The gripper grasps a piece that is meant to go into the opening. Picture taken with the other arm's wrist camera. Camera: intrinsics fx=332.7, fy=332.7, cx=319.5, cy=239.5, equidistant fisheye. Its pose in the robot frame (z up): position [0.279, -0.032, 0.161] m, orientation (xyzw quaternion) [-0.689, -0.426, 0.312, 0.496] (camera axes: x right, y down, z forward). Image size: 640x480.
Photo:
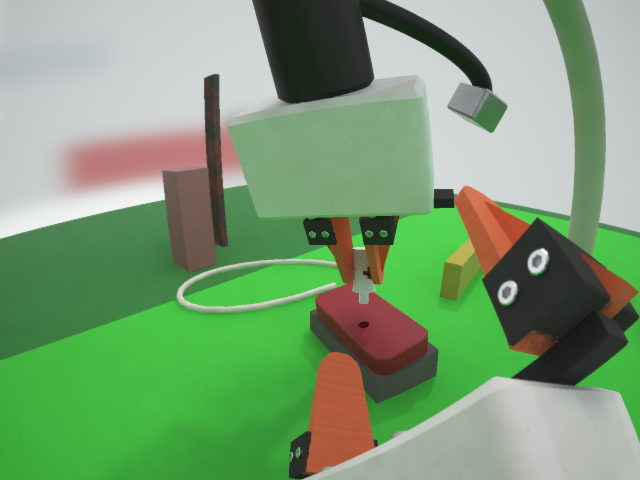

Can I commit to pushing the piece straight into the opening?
Not yet. Tilt the piece's back end 6 degrees left and 18 degrees to the near side, pivoting on its tip. Move the piece 1.8 mm left and 9.4 mm to the near side. Then push it straight in.
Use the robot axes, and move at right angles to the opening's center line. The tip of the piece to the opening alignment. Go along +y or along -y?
-y
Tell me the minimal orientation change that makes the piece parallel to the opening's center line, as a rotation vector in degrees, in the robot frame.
[14, 13, 2]
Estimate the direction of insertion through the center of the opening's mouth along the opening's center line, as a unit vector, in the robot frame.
[0.00, 0.16, -0.99]
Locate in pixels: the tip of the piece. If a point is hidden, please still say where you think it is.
[363, 302]
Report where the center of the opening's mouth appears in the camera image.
[363, 324]
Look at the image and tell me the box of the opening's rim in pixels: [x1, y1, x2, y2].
[358, 321, 369, 328]
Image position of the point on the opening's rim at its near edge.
[363, 328]
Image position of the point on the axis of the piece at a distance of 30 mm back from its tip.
[363, 260]
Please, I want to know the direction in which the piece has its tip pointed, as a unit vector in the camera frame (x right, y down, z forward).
[0.03, 1.00, 0.08]
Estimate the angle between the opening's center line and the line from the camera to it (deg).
52 degrees
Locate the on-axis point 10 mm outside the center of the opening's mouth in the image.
[362, 313]
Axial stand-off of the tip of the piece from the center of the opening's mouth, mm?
12.1 mm
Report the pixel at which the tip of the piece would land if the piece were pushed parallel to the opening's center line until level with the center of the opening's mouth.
[365, 316]
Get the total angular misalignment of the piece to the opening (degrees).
19 degrees
